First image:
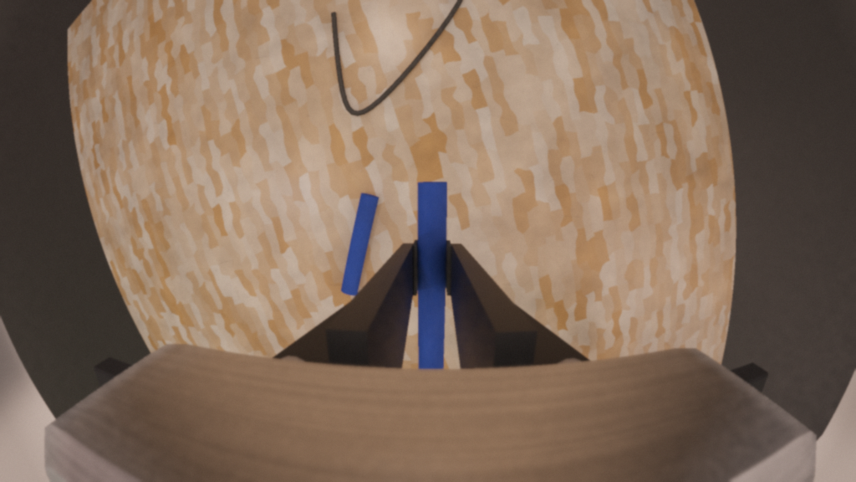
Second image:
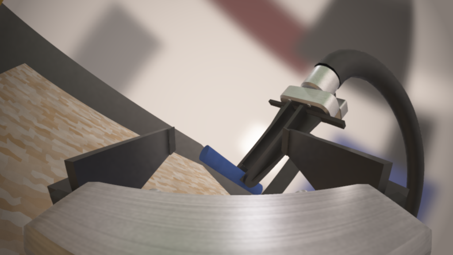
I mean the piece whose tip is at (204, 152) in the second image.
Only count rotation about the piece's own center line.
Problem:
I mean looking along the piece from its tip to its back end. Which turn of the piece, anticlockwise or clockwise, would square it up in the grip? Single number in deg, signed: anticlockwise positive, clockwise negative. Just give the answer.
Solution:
-30
